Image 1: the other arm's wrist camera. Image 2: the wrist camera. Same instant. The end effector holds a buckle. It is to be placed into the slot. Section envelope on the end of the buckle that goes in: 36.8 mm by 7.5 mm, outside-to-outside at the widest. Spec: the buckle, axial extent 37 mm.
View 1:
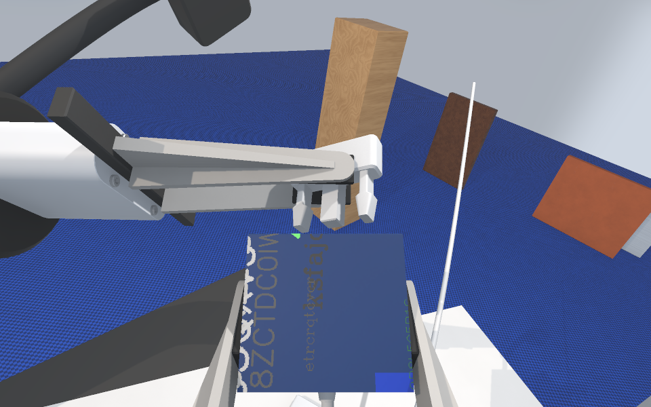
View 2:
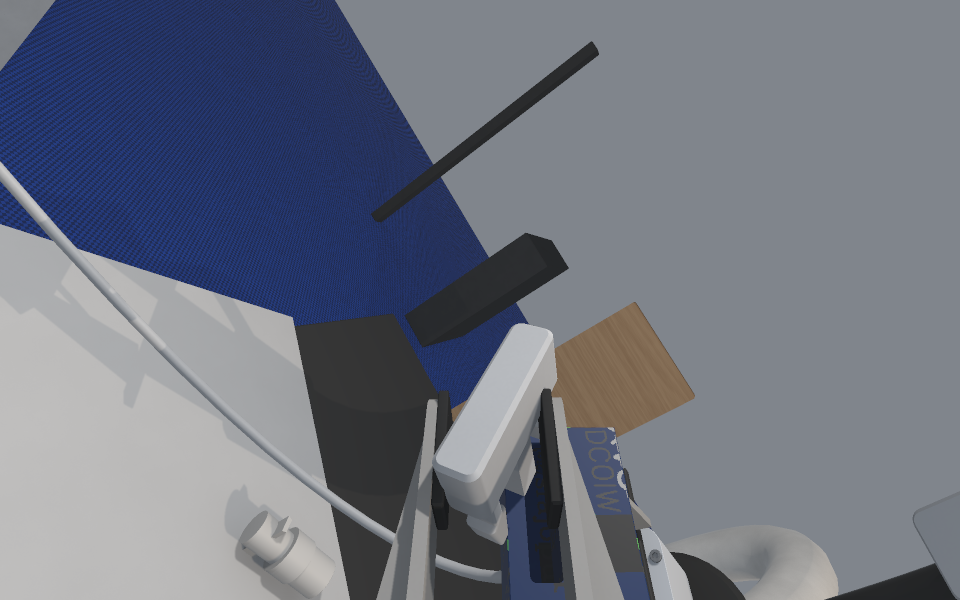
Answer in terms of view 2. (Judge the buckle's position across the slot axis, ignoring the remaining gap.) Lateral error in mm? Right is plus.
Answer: -7.2 mm
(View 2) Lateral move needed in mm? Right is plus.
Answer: 7.2 mm
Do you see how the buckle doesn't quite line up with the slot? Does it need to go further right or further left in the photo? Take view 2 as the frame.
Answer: It needs to go further right.
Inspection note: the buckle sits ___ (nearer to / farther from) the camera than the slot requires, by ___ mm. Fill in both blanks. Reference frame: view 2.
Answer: Farther from, 0.6 mm
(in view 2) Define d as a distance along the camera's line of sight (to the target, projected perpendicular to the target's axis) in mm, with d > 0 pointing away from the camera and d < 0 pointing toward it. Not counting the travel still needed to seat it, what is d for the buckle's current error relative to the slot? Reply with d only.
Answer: 0.6
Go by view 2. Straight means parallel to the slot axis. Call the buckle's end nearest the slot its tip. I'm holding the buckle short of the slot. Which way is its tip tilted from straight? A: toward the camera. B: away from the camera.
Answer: A
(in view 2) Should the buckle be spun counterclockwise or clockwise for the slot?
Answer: Counterclockwise
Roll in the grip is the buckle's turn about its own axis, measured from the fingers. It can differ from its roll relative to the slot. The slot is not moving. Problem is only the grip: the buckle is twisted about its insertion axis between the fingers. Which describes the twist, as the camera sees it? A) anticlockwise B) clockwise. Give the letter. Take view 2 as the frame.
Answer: B
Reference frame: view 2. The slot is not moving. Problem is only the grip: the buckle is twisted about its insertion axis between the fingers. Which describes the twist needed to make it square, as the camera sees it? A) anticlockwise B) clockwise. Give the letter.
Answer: A
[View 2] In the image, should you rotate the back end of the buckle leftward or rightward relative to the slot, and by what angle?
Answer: Rightward, 10°
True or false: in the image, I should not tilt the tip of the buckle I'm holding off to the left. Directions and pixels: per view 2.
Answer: False
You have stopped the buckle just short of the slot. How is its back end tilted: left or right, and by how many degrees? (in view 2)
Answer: Left, 10°
